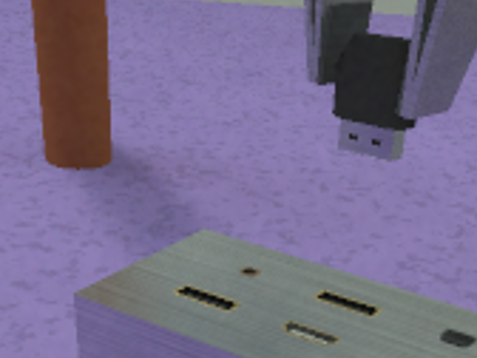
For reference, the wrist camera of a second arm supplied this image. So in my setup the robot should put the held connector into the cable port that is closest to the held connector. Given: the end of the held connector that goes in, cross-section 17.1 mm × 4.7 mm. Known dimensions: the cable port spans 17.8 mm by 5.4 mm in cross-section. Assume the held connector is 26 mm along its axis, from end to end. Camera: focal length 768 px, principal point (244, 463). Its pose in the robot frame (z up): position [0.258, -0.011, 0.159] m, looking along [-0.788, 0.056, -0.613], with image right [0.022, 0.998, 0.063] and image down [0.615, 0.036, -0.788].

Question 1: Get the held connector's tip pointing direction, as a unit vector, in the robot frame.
[0.05, 0.03, -1.00]
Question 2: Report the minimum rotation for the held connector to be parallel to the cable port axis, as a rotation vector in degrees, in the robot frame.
[-2, 3, 0]
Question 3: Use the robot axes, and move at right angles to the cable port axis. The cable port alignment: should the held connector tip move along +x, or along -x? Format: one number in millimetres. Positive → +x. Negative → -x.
-1.1
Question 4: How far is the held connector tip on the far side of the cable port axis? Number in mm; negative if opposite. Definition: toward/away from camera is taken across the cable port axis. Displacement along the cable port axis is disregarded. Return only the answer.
-1.3
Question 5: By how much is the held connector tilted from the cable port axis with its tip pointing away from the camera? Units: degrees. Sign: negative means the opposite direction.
-2.7
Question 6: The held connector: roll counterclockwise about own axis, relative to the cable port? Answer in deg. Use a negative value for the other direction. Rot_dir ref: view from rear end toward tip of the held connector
-15.1
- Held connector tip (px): (369, 153)
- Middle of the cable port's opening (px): (347, 303)
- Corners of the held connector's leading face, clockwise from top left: (337, 148), (349, 145), (401, 159), (389, 162)
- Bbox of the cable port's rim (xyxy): [315, 291, 379, 315]
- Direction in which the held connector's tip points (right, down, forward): [-0.03, 0.82, 0.57]
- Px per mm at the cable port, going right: 3.5
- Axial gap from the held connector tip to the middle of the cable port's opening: 42.0 mm
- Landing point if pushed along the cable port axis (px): (345, 305)
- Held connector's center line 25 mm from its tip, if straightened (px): (386, 42)
